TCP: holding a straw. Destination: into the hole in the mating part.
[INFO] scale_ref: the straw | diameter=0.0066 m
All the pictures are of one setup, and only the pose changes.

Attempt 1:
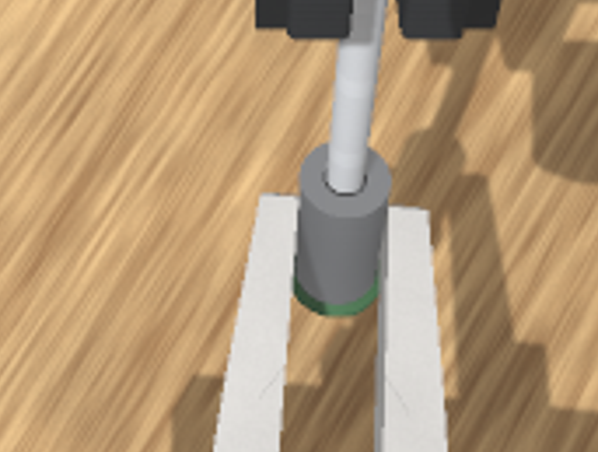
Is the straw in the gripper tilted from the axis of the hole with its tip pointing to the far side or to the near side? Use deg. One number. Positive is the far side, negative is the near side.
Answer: 0
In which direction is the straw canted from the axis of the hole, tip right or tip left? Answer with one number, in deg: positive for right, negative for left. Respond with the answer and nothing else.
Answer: 0

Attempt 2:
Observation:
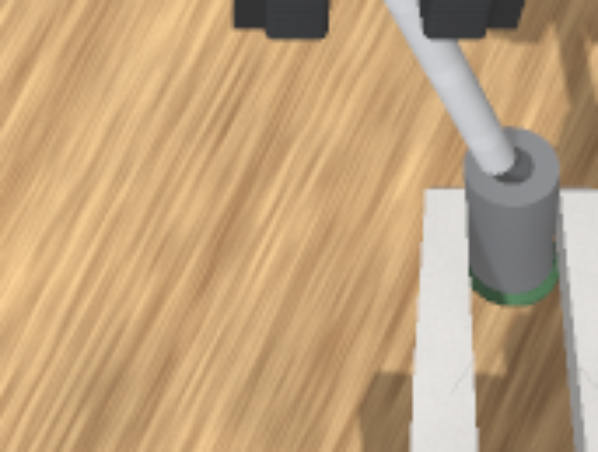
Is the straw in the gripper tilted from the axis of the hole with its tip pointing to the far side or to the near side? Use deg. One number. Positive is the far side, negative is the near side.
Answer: 3
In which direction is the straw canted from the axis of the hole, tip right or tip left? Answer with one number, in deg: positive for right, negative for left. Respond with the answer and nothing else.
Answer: 16

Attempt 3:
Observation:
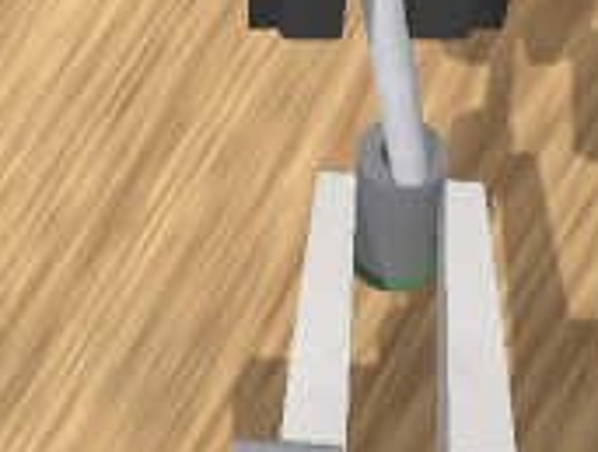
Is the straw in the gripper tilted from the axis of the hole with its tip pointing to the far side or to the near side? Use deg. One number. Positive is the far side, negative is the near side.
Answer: 2
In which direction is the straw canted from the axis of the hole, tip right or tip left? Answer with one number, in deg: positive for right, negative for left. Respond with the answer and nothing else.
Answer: 8

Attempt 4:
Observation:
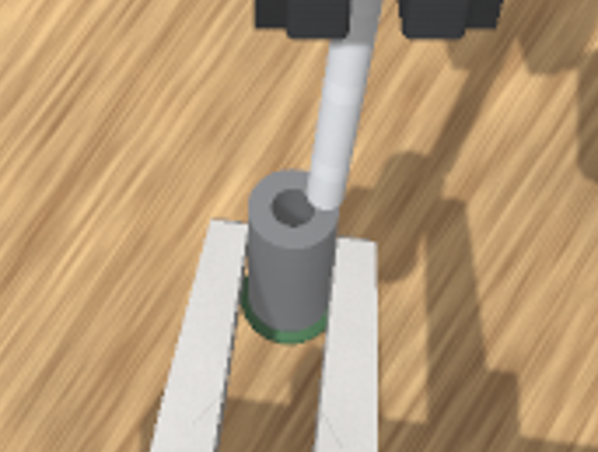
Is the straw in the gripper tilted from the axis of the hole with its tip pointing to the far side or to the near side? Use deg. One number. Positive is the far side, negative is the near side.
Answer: -4
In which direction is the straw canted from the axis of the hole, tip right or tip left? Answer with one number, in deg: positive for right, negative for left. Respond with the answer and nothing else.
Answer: -3

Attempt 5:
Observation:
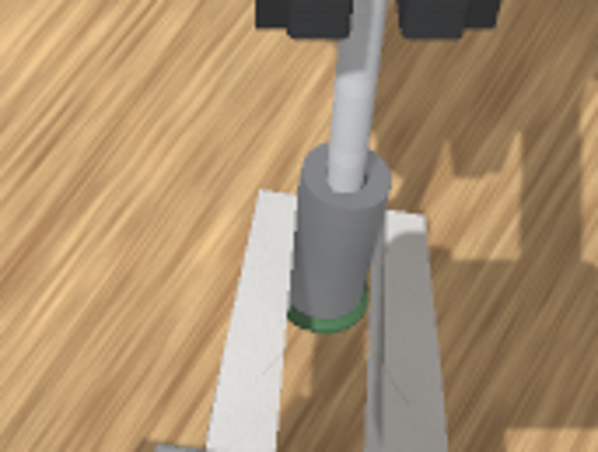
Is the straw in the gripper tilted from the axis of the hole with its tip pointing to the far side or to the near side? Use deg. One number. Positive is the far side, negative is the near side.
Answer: 10
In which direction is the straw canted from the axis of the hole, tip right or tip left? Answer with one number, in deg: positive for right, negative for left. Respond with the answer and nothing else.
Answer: 4

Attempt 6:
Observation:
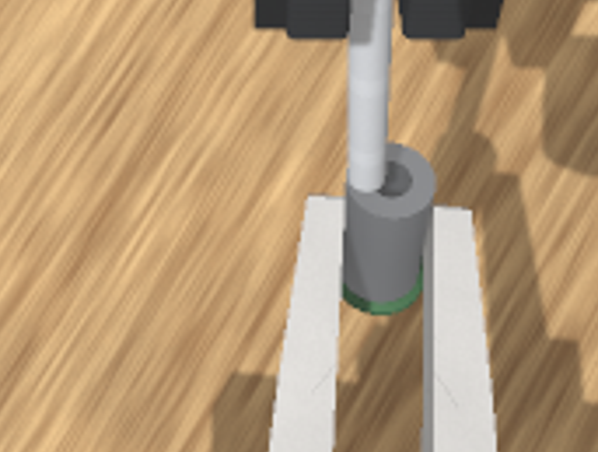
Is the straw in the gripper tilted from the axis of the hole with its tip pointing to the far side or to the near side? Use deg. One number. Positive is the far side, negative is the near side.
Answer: 1
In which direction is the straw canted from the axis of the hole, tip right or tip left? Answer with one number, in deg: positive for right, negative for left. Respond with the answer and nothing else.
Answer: 3

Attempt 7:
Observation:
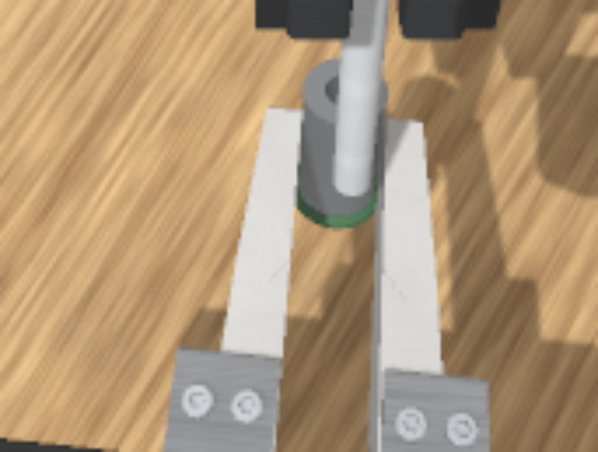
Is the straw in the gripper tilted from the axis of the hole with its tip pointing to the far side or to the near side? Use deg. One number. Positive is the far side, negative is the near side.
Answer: 0
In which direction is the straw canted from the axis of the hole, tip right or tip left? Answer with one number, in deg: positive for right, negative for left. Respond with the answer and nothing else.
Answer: 1

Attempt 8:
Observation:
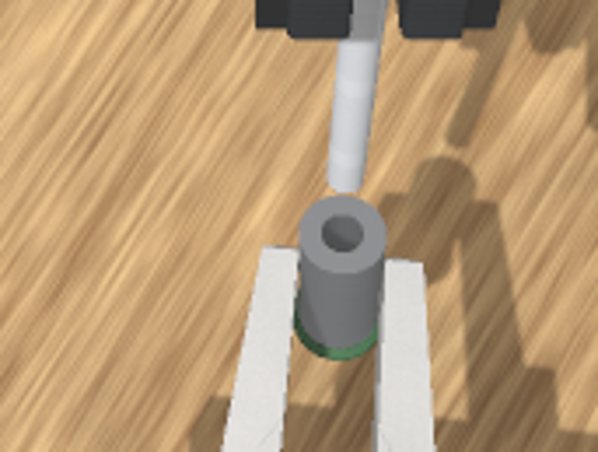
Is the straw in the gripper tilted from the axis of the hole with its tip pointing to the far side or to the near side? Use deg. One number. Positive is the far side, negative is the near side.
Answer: -1
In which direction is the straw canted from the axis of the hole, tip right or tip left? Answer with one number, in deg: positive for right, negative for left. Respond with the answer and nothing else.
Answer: -2
